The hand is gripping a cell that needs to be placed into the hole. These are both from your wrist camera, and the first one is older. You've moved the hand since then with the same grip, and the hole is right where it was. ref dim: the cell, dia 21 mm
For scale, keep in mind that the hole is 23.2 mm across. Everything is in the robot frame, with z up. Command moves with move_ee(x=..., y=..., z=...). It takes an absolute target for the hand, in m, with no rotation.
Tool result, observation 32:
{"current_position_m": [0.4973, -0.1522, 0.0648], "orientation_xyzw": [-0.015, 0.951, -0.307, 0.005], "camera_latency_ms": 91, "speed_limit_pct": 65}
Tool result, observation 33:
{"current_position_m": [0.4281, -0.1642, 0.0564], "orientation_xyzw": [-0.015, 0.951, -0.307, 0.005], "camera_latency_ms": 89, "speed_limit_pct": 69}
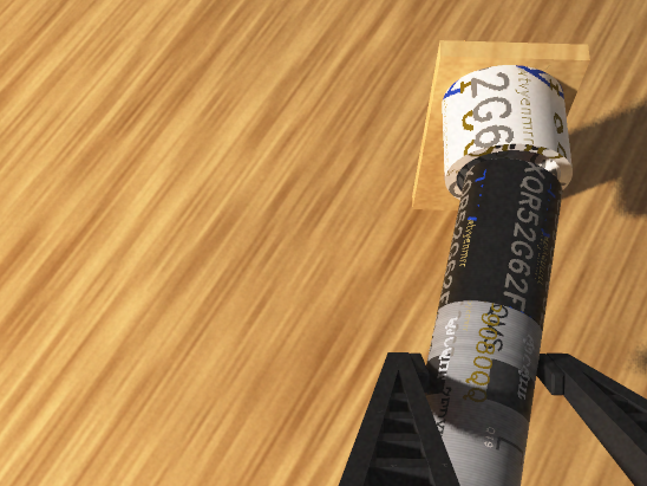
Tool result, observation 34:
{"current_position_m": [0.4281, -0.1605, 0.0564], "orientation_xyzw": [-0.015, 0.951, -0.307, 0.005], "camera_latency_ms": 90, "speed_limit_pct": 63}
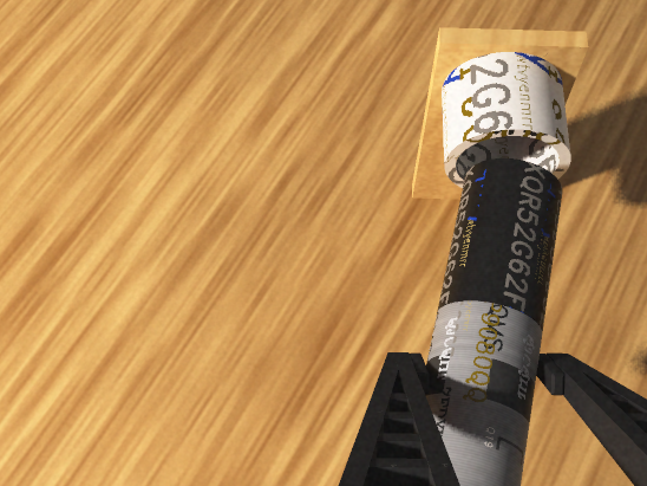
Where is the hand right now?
[0.4281, -0.1605, 0.0564]
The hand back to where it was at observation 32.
move_ee(x=0.4973, y=-0.1522, z=0.0648)
